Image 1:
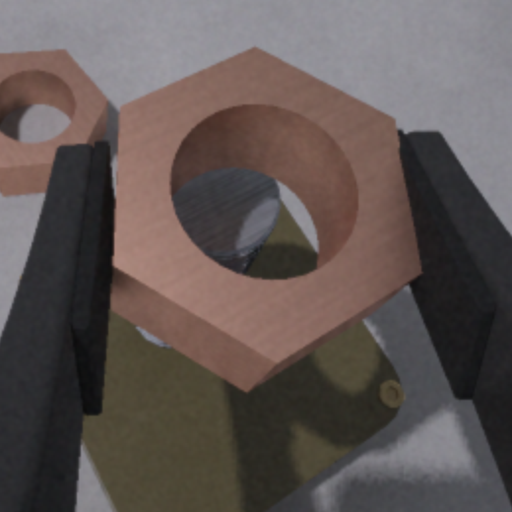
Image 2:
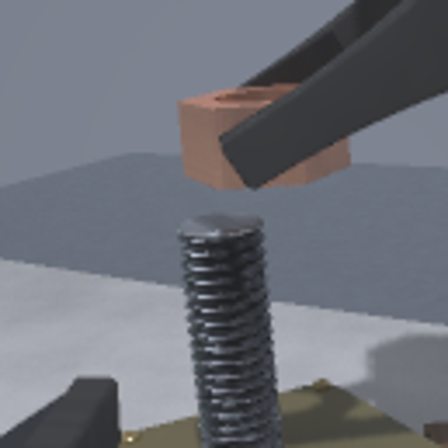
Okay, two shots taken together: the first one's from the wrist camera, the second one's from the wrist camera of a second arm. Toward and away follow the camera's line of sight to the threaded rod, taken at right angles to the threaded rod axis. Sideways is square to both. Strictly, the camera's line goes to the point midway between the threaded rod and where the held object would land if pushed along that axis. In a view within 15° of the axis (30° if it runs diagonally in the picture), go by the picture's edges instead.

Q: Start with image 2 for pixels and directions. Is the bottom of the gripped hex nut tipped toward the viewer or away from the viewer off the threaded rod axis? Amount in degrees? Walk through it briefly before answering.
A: If it were straight, the gripped hex nut would be seen about 80° from end-on
It's seen about 78° from end-on
Its tail end leans 80 - 78 = 2° toward the viewer, so its bottom points away from the viewer
Final answer: 2° away
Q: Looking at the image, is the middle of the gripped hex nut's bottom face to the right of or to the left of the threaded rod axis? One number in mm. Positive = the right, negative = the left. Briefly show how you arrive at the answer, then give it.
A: Bottom at [267, 171], threaded rod at [220, 221]
Gap along the axis ≈ 12.7 mm
Pushed straight on, it lands at [270, 218]
Its miss has a component of 50.6 px to the right
Scale that way ≈ 3.73 px/mm
Offset = 50.6 / 3.73 = 13.6 mm
Final answer: 13.6
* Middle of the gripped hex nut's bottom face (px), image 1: [239, 240]
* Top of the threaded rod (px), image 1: [218, 192]
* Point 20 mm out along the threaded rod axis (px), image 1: [239, 140]
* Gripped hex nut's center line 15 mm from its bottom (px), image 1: [257, 202]
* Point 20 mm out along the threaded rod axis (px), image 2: [213, 148]
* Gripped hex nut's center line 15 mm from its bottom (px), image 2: [262, 115]
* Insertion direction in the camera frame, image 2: [0.06, 0.97, 0.23]
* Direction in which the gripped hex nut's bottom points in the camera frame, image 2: [0.06, 0.97, 0.25]
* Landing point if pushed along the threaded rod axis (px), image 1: [224, 266]
